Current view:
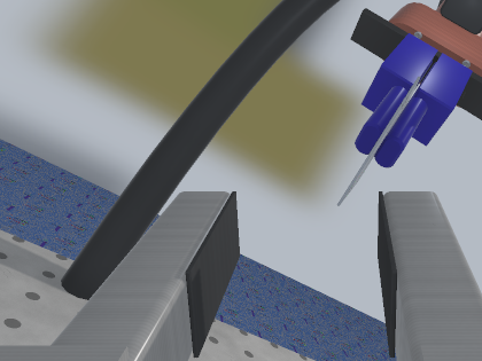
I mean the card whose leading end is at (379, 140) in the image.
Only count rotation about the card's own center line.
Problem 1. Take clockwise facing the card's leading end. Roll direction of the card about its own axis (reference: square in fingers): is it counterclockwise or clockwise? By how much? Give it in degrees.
0°
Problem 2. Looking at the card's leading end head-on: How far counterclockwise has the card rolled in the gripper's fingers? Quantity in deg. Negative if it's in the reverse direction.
0
